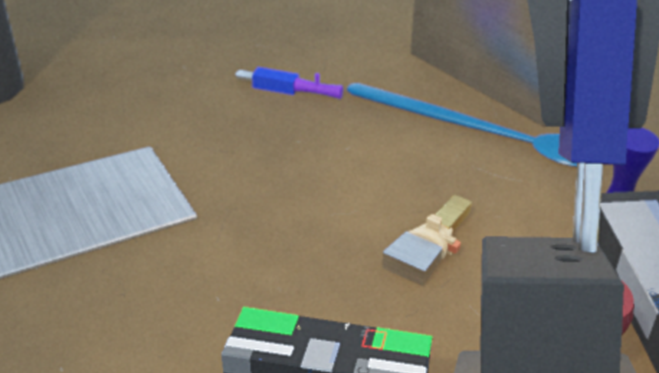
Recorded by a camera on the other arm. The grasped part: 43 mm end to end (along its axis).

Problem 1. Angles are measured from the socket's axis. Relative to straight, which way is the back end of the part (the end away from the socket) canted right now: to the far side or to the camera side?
Far side

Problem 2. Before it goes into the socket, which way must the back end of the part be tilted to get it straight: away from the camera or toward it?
The back end must be tilted 2.8° toward the camera.

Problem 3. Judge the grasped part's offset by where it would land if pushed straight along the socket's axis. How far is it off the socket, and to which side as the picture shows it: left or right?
3 mm to the right

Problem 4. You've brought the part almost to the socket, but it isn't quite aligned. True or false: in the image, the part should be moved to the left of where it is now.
True

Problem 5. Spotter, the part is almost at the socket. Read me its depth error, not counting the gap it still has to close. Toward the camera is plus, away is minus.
-4 mm

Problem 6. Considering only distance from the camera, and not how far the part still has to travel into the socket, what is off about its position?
It is too far from the camera
